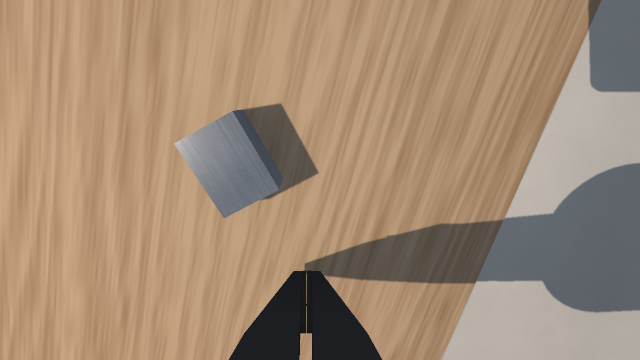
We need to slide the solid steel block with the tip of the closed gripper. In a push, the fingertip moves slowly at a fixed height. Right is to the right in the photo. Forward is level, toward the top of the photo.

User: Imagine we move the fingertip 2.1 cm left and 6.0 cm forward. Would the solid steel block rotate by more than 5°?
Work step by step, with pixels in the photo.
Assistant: The push goes from [306, 274] to [258, 154].
In the photo, it goes mostly up.
The center of mass is at [233, 162].
The push's line passes right of the center of mass.
Pushing up, right of the center of mass, turns it counterclockwise.
Answer: Yes
